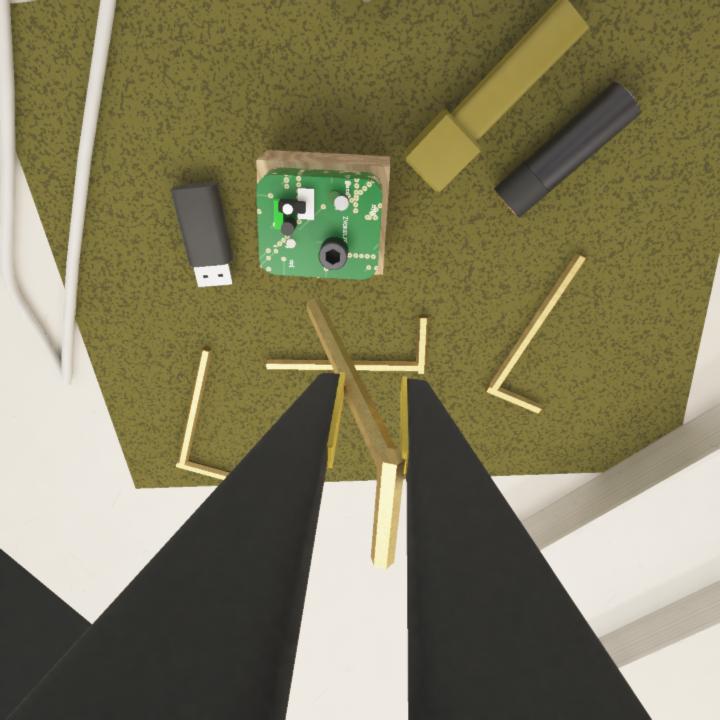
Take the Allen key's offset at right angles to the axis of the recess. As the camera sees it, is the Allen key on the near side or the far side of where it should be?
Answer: the far side
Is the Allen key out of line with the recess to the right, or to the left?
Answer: left
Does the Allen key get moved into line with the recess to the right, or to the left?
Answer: right
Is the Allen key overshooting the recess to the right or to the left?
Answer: left
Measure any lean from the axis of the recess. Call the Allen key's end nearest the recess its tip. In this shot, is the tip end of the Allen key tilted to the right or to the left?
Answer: It's tilted to the left.
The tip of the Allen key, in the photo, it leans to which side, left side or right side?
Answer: left
